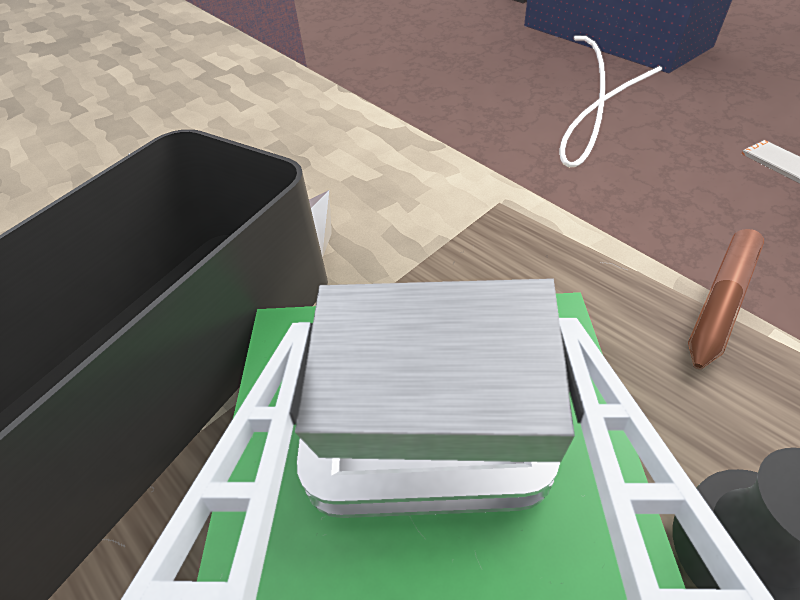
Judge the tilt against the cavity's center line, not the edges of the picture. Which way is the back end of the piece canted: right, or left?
It's canted left.
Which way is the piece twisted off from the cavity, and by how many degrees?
Clockwise, 5.0°
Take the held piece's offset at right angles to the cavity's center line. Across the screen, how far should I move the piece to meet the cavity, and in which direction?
3 mm to the left
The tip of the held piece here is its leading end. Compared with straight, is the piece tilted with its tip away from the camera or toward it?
It's tilted with its tip away from the camera.
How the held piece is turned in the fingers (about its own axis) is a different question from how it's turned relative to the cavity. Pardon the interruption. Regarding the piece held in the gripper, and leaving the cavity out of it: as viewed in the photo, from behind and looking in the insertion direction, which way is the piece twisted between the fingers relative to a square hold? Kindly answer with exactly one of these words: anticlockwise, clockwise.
clockwise
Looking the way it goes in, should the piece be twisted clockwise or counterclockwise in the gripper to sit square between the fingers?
It should be twisted counterclockwise in the gripper.
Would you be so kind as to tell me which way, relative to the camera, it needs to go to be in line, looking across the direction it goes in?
Away from the camera
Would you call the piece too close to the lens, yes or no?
Yes
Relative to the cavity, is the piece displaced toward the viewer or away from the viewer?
Toward the viewer
